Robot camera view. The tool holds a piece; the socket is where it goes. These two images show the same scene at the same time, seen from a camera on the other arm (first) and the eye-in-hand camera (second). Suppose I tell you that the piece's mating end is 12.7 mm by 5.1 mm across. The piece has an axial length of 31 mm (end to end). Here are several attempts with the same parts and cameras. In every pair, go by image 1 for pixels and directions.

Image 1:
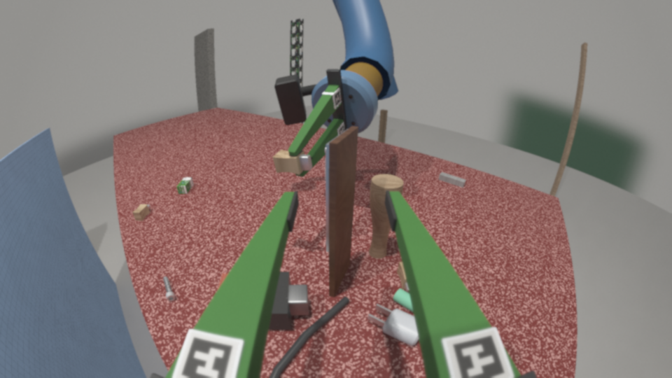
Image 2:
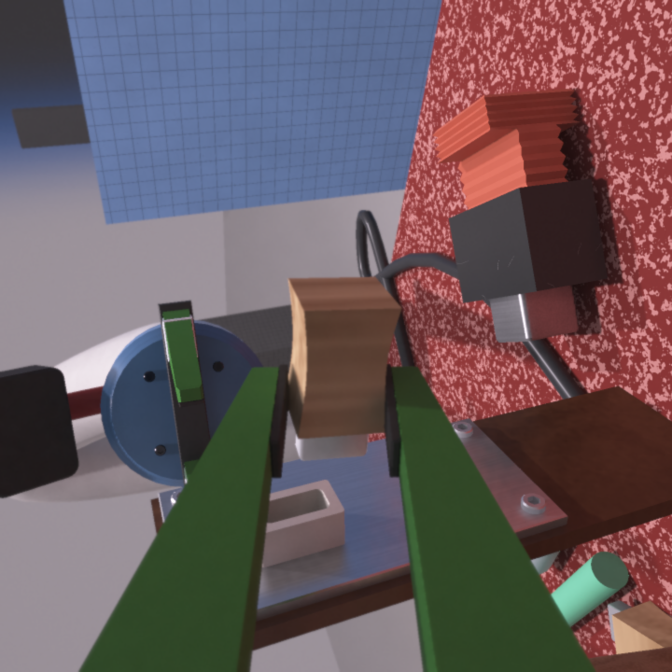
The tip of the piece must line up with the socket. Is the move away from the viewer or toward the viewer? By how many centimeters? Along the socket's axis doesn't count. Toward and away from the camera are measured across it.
1.3 cm toward
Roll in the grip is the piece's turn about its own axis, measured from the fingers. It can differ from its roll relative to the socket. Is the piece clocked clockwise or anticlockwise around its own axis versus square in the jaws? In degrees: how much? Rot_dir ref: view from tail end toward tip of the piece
12.9 deg anticlockwise
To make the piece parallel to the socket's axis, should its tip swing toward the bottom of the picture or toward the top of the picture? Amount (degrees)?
5.1 deg down
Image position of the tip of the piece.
(310, 162)
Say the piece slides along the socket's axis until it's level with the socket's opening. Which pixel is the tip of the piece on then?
(333, 166)

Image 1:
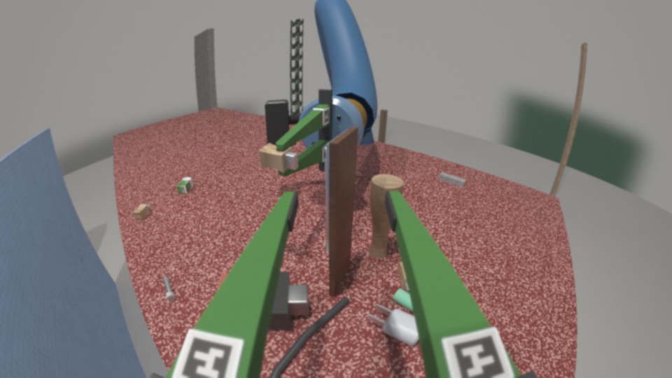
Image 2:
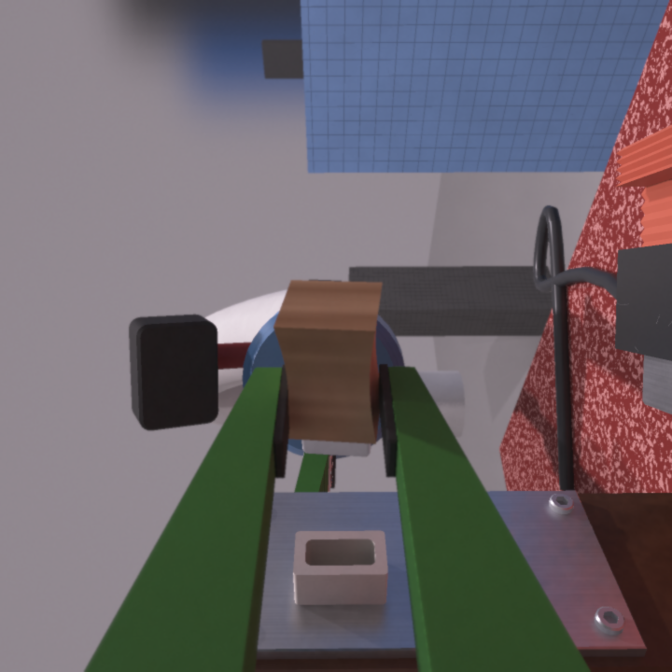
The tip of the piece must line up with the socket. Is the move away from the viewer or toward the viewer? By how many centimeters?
0.2 cm away
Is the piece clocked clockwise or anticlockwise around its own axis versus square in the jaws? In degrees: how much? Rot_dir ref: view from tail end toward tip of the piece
7.6 deg clockwise
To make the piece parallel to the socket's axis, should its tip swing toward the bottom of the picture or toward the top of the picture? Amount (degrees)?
3.3 deg up
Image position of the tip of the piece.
(296, 162)
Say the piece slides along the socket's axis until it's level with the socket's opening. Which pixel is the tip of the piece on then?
(327, 166)

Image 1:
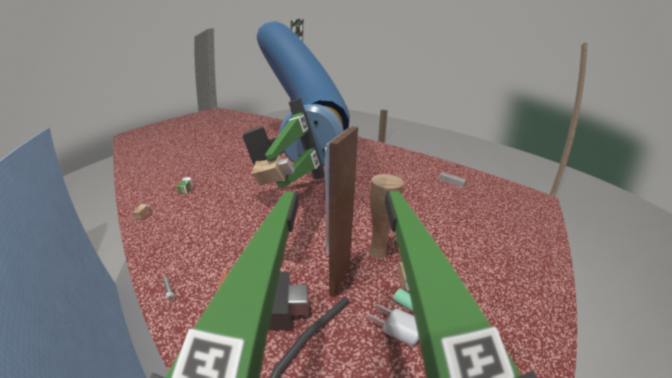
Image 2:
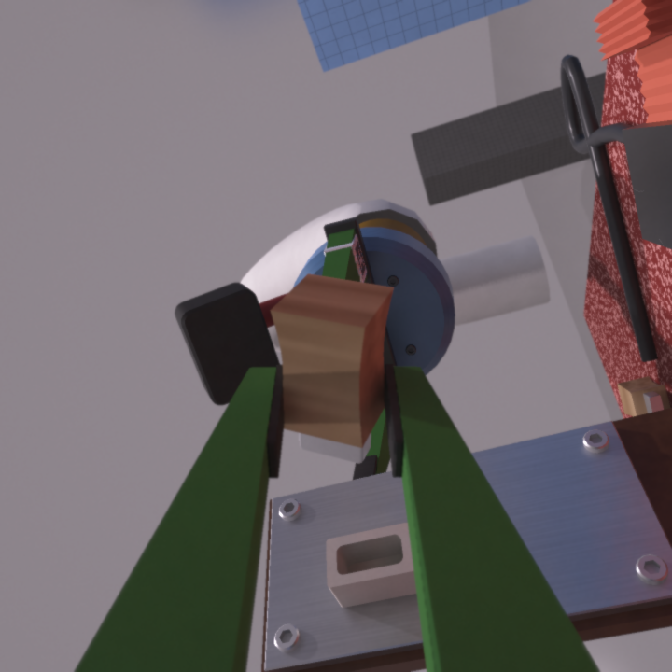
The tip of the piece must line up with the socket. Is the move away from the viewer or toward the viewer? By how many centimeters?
0.3 cm away
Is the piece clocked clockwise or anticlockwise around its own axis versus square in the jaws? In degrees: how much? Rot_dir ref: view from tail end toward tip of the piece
21.5 deg clockwise
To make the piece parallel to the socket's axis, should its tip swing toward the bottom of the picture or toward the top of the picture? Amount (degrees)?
20.9 deg down
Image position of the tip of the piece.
(290, 165)
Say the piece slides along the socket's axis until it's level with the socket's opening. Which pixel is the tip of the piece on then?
(325, 171)

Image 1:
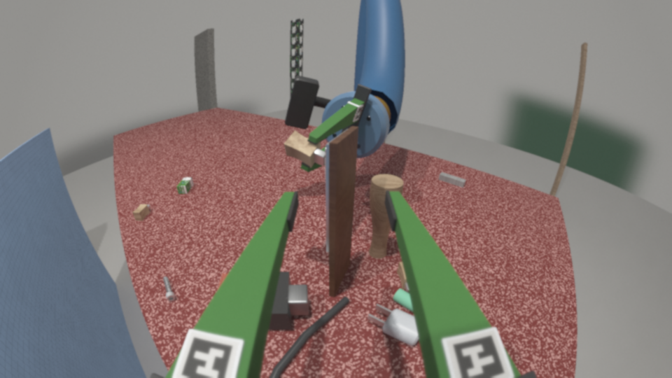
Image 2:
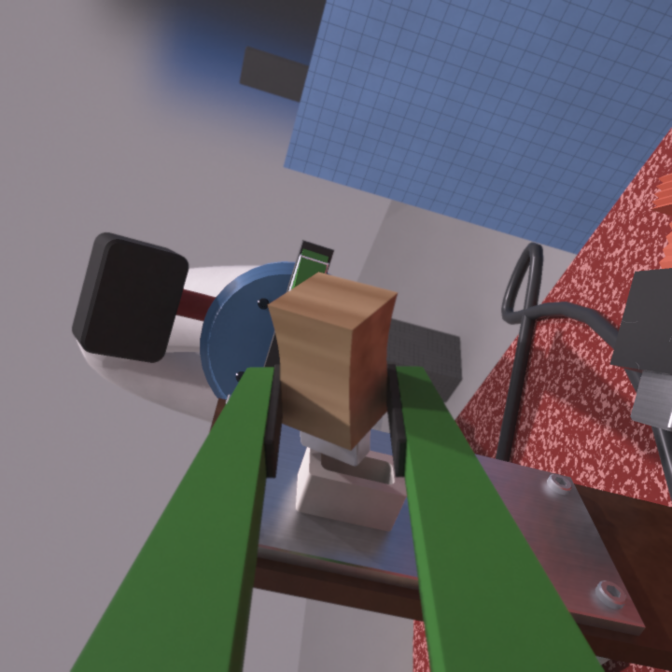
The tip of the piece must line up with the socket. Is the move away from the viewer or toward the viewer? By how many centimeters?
0.2 cm away
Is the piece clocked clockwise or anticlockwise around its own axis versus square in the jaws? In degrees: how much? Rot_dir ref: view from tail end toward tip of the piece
32.0 deg clockwise
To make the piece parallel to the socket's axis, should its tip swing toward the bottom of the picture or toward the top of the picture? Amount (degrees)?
16.4 deg up
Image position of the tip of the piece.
(324, 159)
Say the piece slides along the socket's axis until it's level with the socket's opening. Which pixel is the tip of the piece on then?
(328, 160)
